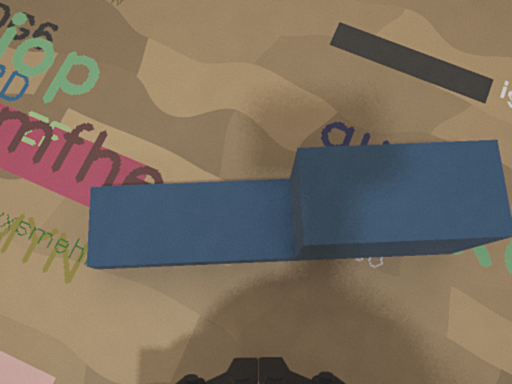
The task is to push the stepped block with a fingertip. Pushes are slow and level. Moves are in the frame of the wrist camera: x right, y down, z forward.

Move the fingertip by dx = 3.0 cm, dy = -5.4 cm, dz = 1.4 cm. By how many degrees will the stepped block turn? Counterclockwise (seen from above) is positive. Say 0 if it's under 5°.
0
